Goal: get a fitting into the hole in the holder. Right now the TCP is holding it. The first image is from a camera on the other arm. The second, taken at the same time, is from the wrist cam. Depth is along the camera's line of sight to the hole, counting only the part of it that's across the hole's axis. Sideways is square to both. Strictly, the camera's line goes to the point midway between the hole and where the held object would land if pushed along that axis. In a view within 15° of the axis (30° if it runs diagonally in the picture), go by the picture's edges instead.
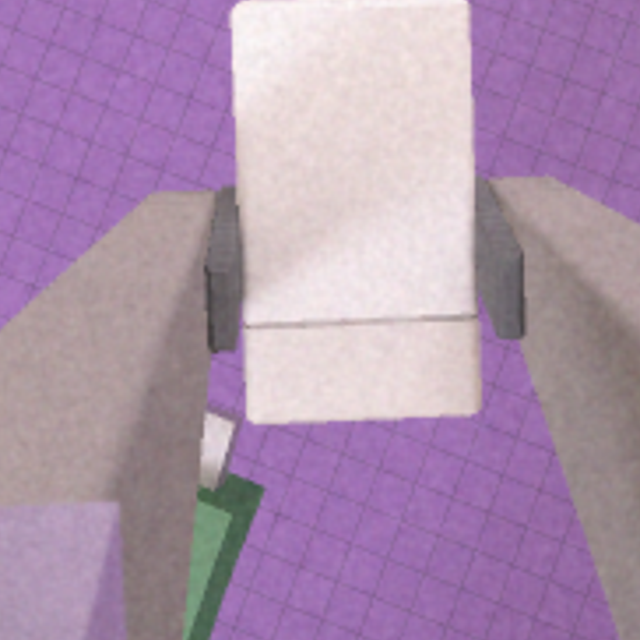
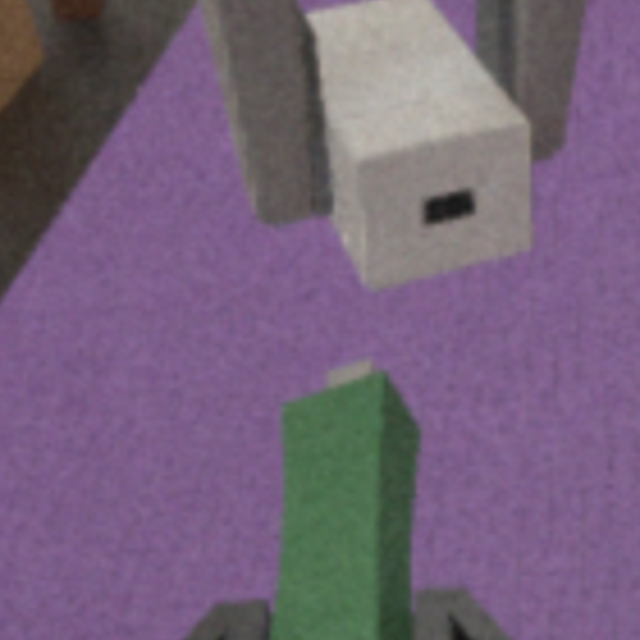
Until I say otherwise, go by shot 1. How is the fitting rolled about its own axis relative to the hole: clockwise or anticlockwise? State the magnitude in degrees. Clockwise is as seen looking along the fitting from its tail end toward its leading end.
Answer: Can't tell exactly from this view: somewhere between 7 degrees anticlockwise and 36 degrees anticlockwise. I'd look again from closer, or from another side.

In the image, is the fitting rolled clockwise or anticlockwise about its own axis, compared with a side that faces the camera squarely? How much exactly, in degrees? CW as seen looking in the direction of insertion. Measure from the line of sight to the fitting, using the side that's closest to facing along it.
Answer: Unclear from this view: somewhere between 9 degrees clockwise and 24 degrees anticlockwise. I'd look again from closer, or from another side.

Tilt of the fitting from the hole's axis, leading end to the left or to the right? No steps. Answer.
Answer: Right

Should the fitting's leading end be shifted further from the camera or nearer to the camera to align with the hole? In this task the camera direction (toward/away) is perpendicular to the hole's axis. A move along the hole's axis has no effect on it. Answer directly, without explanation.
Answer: Nearer

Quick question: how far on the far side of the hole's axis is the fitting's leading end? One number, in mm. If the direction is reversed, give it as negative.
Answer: 13.9

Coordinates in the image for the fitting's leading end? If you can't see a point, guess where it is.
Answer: [217, 411]

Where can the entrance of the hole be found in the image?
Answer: [360, 390]

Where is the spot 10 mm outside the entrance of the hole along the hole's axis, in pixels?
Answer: [364, 504]

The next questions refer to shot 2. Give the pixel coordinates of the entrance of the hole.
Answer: [448, 207]

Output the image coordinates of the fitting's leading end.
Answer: [354, 372]

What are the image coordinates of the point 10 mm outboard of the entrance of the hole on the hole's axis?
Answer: [482, 258]

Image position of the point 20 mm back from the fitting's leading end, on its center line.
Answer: [348, 516]

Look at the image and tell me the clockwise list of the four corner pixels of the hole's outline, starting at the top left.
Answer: [422, 200], [472, 188], [473, 213], [425, 226]

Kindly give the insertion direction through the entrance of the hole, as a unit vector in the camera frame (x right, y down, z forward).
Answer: [-0.39, -0.52, 0.76]

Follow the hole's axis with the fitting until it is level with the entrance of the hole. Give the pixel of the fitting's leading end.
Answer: [339, 342]

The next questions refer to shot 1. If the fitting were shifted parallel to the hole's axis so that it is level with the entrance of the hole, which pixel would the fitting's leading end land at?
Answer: [214, 355]

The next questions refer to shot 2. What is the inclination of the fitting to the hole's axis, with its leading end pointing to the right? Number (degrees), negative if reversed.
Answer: 18

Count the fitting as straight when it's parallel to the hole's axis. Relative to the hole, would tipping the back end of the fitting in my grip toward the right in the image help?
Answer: Yes

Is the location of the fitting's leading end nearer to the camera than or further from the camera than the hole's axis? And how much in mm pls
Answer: 8.6 mm further

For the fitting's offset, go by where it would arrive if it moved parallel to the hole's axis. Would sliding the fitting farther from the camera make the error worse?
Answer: Yes
